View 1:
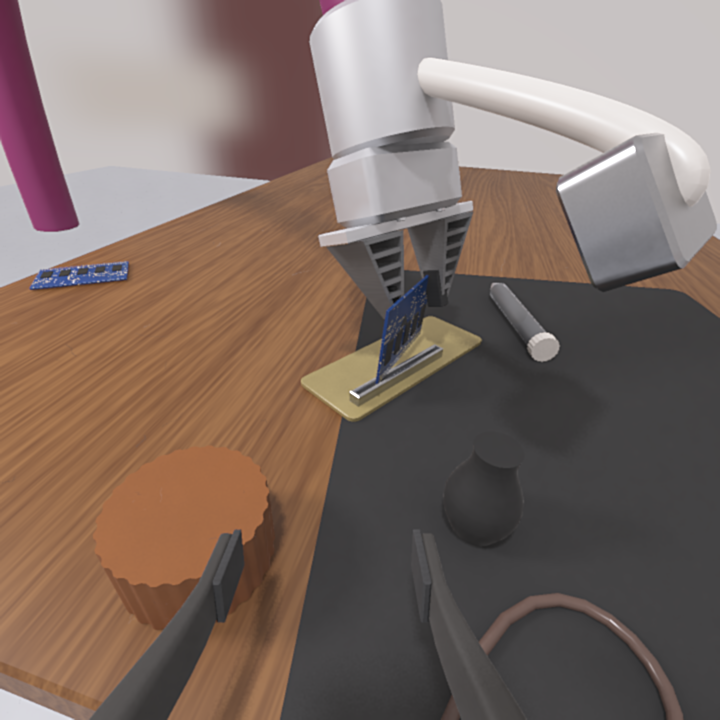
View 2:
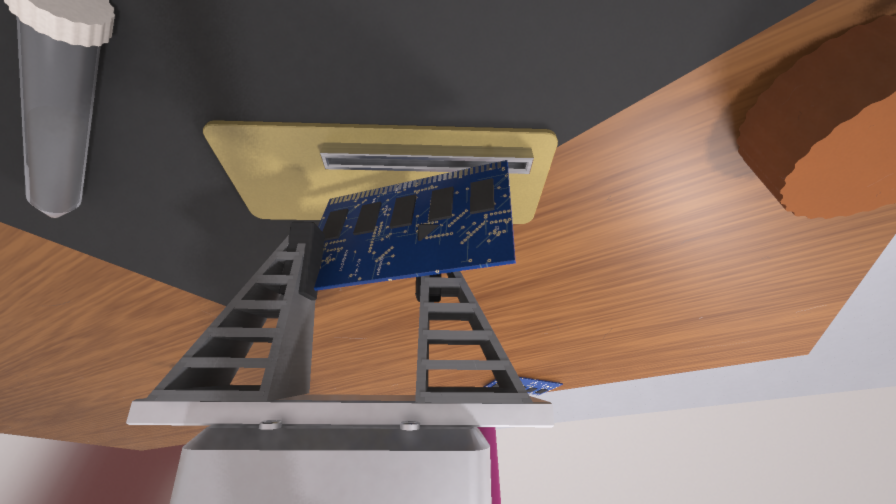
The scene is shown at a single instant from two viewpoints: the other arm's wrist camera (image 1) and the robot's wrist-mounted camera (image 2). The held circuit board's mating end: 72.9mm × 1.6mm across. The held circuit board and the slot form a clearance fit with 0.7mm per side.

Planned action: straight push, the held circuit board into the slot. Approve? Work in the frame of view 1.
No. Tilt the held circuit board's tail end 4° left, pivoting on its leading end. Twist it 19° clockwise, as seen from its tail end. Shift the held circuit board 0.0010 m right and 0.0082 m to the near side. Then slide it straight in.
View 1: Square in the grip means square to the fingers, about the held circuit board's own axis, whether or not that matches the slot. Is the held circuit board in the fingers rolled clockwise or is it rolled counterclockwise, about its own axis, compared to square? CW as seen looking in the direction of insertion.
counterclockwise
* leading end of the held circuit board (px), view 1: [400, 356]
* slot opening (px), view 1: [400, 367]
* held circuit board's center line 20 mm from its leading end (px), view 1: [405, 328]
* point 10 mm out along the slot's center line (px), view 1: [402, 354]
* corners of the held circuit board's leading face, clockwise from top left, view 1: [417, 334], [419, 334], [378, 383], [376, 382]
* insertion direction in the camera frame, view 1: [-0.04, 0.83, 0.55]
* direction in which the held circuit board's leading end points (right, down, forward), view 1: [-0.10, 0.84, 0.53]
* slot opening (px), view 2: [427, 164]
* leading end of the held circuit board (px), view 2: [412, 182]
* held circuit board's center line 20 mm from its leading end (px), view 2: [405, 219]
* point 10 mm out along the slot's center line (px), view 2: [426, 182]
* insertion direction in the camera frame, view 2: [0.00, -0.79, 0.61]
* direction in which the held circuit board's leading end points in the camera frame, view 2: [0.06, -0.77, 0.64]
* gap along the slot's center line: 0.0033 m
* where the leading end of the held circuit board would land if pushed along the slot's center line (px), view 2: [413, 176]
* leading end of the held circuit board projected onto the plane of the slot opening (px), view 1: [399, 360]
